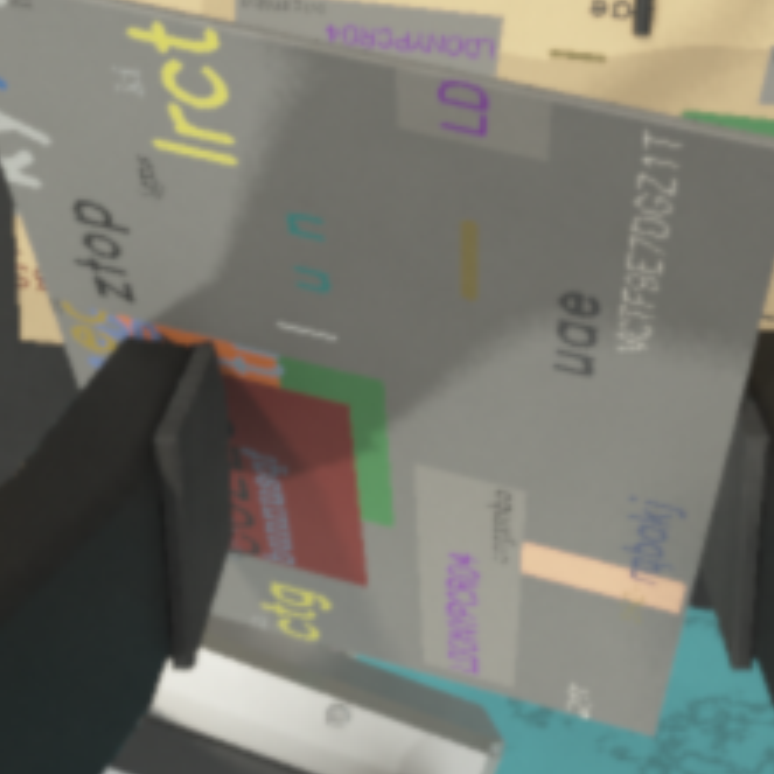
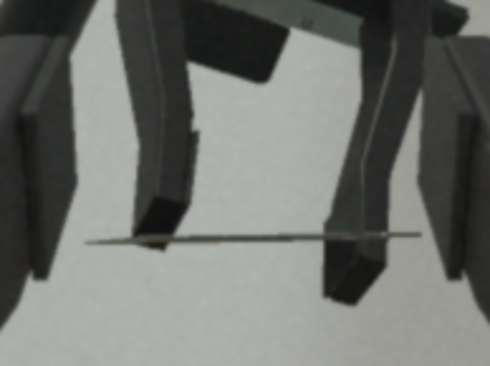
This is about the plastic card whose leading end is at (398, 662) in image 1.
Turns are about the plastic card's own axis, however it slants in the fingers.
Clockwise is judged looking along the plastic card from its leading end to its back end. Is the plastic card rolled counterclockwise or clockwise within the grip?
counterclockwise

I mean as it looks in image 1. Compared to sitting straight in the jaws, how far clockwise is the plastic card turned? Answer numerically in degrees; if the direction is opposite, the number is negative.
17
